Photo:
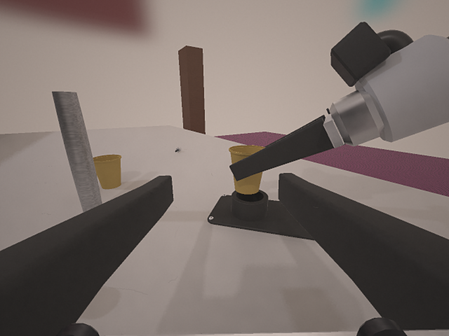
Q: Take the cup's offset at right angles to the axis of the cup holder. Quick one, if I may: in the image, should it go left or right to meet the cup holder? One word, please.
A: right
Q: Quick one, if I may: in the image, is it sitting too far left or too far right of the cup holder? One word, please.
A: left
